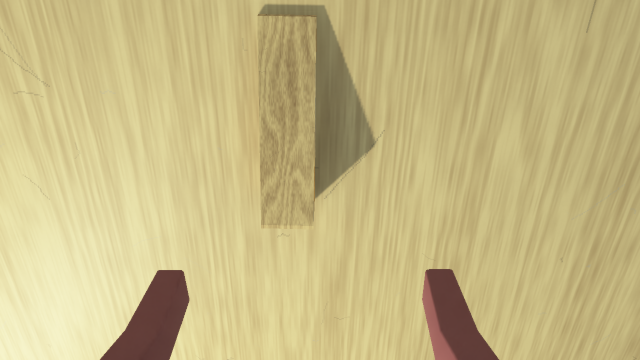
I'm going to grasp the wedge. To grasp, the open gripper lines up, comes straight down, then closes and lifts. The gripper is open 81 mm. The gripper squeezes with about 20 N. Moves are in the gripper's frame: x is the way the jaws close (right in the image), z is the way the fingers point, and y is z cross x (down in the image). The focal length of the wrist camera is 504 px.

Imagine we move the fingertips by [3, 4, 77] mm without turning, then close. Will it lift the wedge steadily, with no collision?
Yes.
